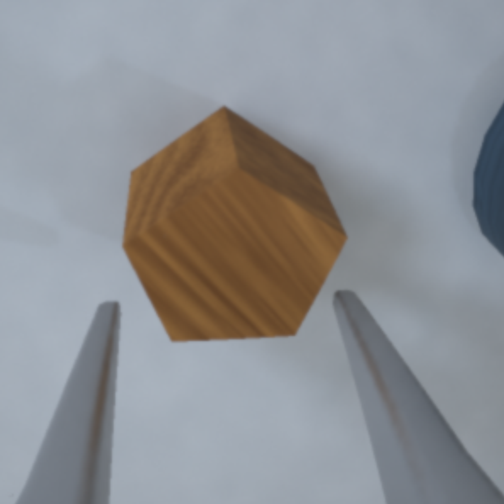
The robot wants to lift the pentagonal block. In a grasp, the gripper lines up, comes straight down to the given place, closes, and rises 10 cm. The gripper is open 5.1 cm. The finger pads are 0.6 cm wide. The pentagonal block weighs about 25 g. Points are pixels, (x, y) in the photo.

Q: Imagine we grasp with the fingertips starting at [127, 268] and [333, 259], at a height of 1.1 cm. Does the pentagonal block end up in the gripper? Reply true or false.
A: true
